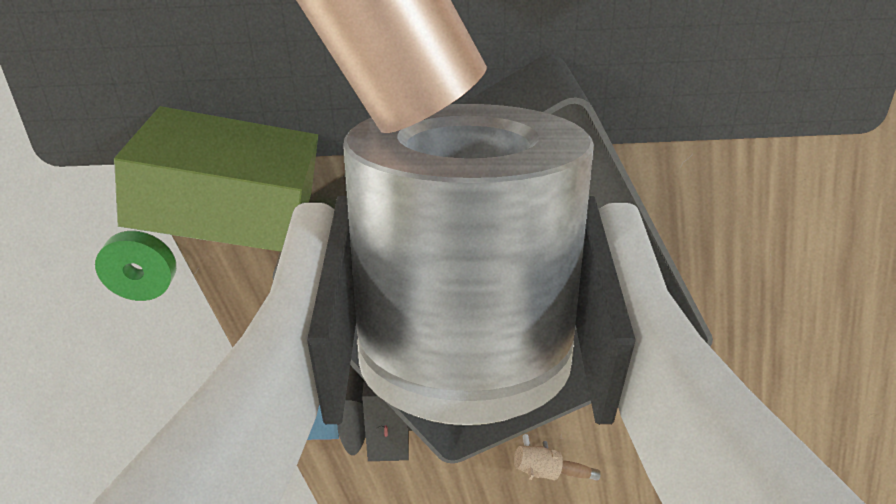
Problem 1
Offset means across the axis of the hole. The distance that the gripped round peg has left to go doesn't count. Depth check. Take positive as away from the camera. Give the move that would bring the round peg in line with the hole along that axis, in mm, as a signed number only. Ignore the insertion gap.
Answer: -0.7
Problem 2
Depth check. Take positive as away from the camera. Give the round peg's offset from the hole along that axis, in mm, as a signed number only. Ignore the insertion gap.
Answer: +0.7
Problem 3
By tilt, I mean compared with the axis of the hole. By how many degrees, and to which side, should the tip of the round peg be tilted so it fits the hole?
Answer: 30° to the left
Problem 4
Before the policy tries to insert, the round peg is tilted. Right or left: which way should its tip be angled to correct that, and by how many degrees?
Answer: Left, 30 degrees
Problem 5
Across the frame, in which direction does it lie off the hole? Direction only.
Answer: left
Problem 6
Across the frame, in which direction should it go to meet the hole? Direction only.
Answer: right
